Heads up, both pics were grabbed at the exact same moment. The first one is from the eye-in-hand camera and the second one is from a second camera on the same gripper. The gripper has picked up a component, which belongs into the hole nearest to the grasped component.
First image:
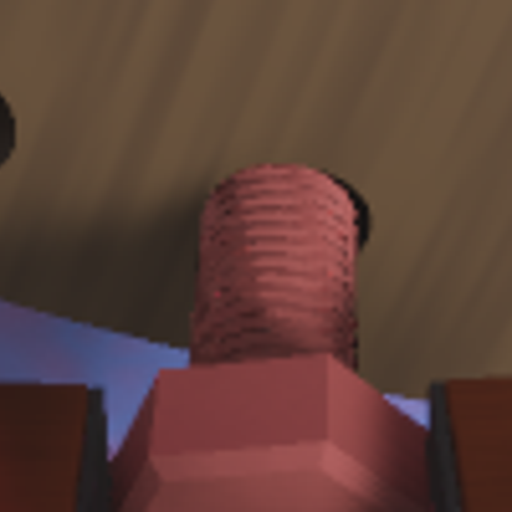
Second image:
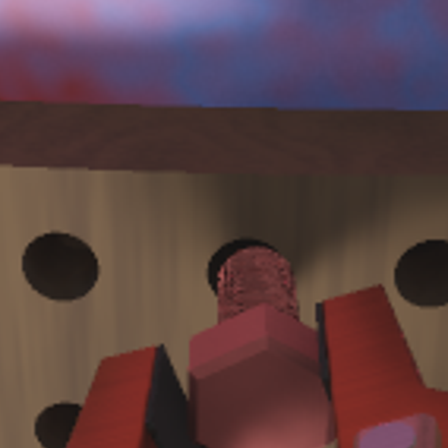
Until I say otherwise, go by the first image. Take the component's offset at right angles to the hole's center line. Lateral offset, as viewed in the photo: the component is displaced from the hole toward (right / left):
Left
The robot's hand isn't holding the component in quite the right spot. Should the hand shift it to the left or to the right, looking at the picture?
It should shift it to the right.
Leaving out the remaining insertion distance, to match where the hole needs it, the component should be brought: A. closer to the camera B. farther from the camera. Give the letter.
B
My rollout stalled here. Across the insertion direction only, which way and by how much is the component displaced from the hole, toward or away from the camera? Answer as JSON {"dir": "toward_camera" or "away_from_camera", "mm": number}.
{"dir": "toward_camera", "mm": 1.1}
